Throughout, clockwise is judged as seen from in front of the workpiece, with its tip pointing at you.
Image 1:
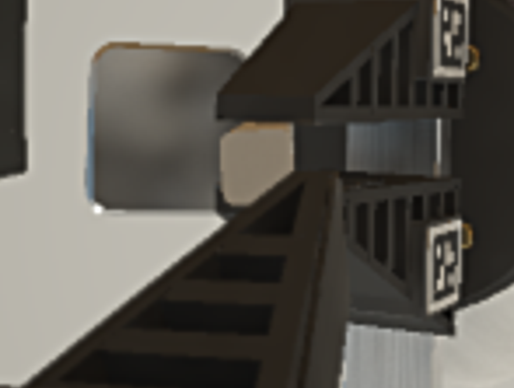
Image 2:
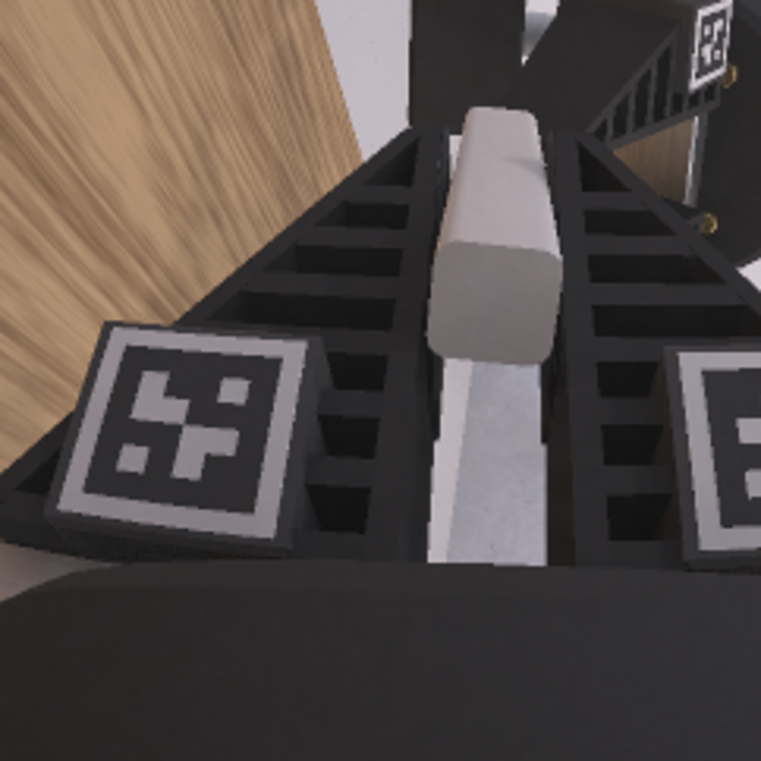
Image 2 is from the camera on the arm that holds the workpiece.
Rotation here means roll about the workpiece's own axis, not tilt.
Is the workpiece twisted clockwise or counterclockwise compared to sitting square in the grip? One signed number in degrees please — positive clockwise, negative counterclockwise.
-4.9

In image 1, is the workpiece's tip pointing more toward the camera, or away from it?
Toward
